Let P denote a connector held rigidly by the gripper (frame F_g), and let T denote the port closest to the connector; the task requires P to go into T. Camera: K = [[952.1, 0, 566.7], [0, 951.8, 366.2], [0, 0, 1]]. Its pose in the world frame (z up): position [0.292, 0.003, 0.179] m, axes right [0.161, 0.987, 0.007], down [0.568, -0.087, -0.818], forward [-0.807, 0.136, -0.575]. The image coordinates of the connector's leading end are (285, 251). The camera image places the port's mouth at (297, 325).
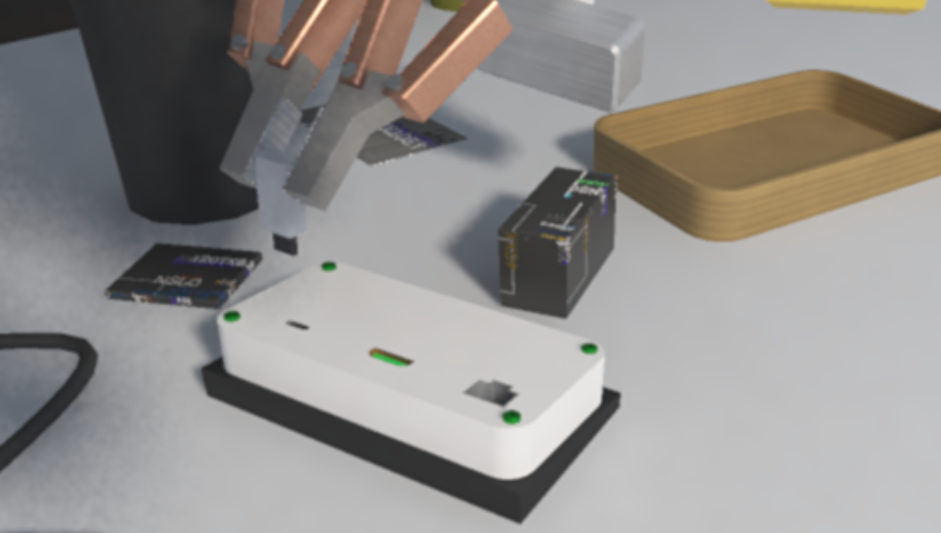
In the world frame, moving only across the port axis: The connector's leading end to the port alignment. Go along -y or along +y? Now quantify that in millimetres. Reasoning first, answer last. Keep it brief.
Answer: Move right ≈ 1.0 mm, along [-0.12, 0.99, -0.06]
Move to the far side ≈ 0.9 mm, along [-0.99, -0.13, -0.06]
y: 1.0 × 0.99 + 0.9 × -0.13 = 0.9 mm
So: +y, 0.9 mm

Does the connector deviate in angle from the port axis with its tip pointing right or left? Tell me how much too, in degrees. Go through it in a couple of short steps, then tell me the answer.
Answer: Tip at (285, 251)
20 mm back along its center line: (280, 185)
If it were straight, that would be at (278, 184)
The difference has a component of 2.0 px right
At about 3.8 px/mm, that's 2.0 / 3.8 = 0.5 mm
Its rear end leans asin(0.5 / 20) = 1° that way, so its tip points left
So: Left, 1°

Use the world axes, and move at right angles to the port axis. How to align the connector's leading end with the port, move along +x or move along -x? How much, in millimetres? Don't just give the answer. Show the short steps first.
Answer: Move right ≈ 1.0 mm, along [-0.12, 0.99, -0.06]
Move to the far side ≈ 0.9 mm, along [-0.99, -0.13, -0.06]
x: 1.0 × -0.12 + 0.9 × -0.99 = -1.0 mm
So: -x, 1.0 mm

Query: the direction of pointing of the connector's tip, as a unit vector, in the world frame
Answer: [0.04, -0.08, -1.00]

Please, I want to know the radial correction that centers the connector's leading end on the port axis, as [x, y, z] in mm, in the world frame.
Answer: [-1.0, 0.8, -0.1]

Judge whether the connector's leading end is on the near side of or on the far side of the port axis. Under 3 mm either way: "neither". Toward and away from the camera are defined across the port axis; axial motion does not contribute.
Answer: neither

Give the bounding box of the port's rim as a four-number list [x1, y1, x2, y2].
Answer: [285, 320, 309, 330]

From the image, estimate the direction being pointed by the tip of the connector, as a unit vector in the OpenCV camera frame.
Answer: [-0.08, 0.85, 0.53]

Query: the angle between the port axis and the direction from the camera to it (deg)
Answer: 62°

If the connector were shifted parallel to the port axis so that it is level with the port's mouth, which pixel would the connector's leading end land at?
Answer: (294, 327)
